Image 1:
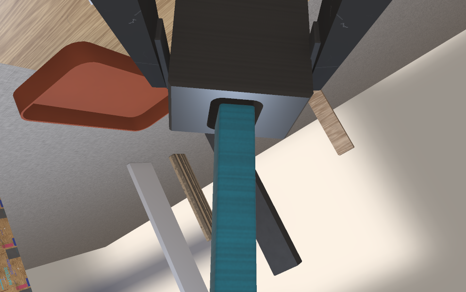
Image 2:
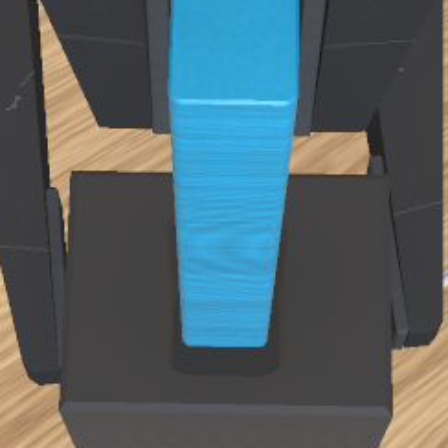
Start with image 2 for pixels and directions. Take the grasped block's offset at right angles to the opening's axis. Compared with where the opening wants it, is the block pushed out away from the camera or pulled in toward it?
Pushed out
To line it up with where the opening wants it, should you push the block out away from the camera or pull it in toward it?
Pull in
